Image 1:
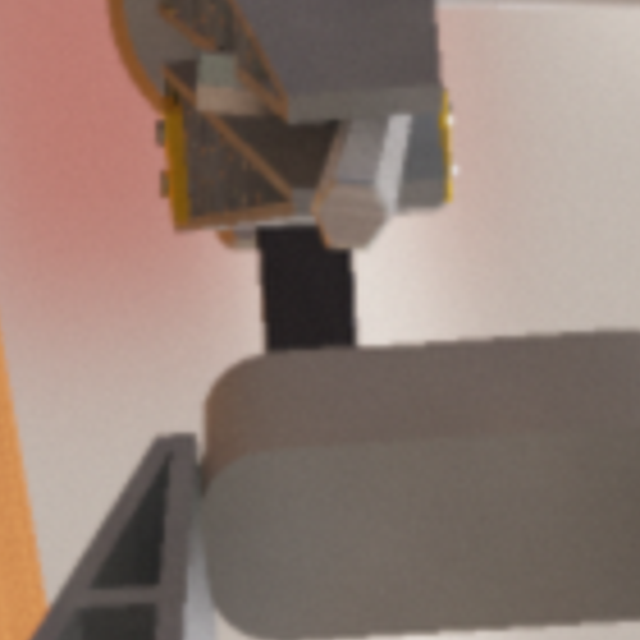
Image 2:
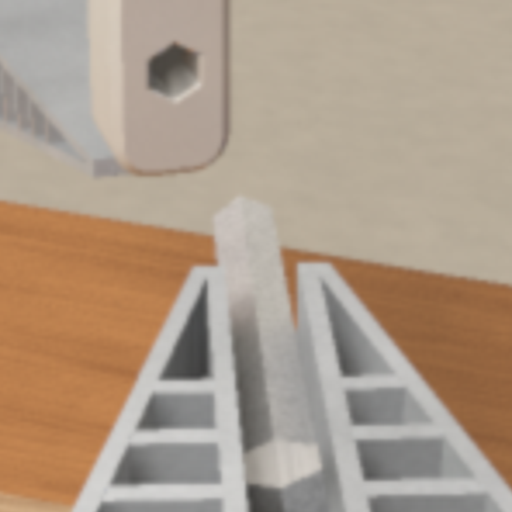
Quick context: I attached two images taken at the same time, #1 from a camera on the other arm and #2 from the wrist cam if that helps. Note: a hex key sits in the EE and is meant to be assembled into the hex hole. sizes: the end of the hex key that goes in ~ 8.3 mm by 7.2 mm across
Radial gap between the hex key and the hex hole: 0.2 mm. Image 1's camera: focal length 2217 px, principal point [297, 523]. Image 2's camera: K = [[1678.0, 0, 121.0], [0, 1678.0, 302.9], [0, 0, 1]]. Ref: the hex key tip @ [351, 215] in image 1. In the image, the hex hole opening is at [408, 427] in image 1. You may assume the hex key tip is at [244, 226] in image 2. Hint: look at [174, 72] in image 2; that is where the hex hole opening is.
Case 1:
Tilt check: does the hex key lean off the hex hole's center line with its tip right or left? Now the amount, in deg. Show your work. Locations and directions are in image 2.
Tip at [244, 226]
50 mm back along its center line: [271, 412]
If it were straight, that would be at [392, 442]
The difference has a component of 119.6 px left
At about 9.93 px/mm, that's 119.6 / 9.93 = 12.0 mm
Its tail end leans asin(12.0 / 50) = 14° that way, so its tip points right
Answer: Right, 14°

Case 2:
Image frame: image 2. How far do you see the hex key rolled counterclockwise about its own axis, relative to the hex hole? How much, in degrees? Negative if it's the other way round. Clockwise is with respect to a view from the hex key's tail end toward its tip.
8

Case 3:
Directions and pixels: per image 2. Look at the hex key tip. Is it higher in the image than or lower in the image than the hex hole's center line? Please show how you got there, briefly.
Tip at [244, 226], hex hole at [174, 72]
Gap along the axis ≈ 46.1 mm
Pushed straight in, it lands at [153, 93]
Its miss has a component of 19.5 px toward the bottom of the picture
Scale that way ≈ 6.46 px/mm
Offset = 19.5 / 6.46 = 3.0 mm
Answer: Lower

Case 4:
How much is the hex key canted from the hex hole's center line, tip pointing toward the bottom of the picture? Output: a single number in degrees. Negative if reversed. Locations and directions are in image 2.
5
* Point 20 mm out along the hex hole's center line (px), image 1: [394, 310]
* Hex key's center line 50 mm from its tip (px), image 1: [375, 123]
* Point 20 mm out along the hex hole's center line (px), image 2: [212, 122]
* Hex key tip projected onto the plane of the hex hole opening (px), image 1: [375, 462]

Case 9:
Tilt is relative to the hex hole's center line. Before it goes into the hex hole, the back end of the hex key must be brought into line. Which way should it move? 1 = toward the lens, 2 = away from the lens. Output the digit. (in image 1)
1

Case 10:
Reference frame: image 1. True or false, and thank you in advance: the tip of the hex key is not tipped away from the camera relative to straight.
True

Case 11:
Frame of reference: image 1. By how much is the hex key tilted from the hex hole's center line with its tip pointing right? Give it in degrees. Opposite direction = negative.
-4
